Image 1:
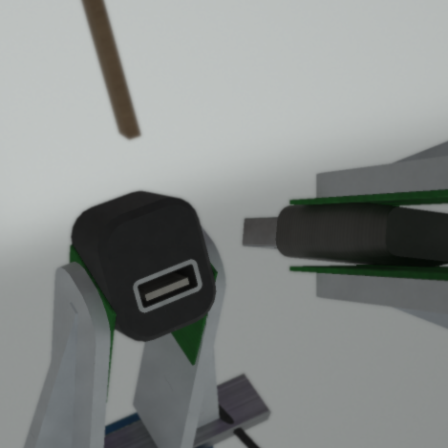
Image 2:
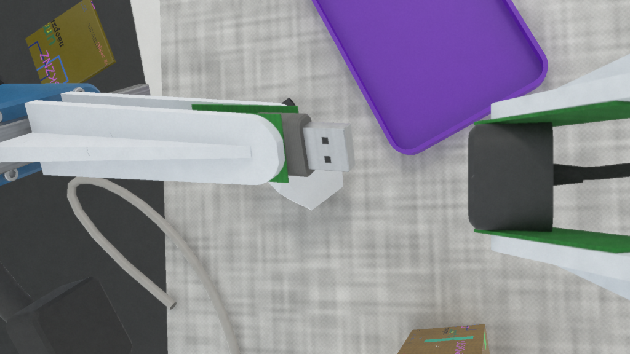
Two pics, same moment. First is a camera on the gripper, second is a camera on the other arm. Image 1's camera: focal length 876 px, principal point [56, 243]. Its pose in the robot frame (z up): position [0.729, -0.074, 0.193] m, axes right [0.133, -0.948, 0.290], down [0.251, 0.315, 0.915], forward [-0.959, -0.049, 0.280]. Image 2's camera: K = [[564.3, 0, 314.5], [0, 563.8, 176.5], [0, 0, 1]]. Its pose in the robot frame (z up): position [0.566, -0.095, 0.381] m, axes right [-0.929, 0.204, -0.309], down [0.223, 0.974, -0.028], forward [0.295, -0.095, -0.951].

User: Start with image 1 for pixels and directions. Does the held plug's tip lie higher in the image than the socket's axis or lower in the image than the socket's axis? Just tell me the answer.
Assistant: higher

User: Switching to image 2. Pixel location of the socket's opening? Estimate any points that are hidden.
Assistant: [471, 174]

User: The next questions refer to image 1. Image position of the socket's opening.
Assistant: [167, 285]

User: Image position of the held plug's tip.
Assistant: [274, 235]

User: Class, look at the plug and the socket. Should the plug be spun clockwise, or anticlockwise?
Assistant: anticlockwise

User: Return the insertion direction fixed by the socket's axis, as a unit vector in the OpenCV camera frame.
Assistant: [-0.33, -0.14, 0.93]

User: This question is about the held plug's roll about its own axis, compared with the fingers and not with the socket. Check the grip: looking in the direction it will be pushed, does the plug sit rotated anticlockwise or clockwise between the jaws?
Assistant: It sits rotated clockwise between the jaws.

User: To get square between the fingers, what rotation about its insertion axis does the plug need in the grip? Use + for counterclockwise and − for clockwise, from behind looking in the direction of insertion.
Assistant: 6°

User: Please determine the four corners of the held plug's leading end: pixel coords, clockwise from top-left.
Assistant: [243, 217], [306, 225], [303, 252], [240, 246]

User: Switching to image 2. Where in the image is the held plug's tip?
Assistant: [350, 147]

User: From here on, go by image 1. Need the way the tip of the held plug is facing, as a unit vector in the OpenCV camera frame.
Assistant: [-0.36, -0.01, 0.93]

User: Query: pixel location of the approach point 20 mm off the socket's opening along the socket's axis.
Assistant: [219, 307]

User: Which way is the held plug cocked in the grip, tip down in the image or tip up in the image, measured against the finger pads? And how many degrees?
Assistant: 0 degrees

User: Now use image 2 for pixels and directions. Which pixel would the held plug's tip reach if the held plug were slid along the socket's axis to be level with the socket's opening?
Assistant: [475, 145]

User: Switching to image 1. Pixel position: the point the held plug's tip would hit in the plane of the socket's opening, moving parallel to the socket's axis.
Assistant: [183, 214]

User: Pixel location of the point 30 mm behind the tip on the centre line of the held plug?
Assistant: [412, 235]

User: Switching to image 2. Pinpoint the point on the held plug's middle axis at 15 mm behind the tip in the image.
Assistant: [298, 145]

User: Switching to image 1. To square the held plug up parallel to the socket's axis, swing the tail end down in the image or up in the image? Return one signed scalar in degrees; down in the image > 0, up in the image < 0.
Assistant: 8

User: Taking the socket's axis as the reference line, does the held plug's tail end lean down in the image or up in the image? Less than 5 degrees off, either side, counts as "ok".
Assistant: up

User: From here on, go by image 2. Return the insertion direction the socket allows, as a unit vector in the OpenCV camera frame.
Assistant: [0.94, 0.00, -0.34]

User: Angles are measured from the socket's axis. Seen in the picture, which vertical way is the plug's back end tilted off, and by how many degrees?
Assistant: Up, 4°

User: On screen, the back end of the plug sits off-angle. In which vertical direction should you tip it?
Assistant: Down

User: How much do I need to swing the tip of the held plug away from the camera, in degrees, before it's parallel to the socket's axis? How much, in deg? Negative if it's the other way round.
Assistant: 7

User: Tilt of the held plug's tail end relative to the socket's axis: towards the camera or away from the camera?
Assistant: away
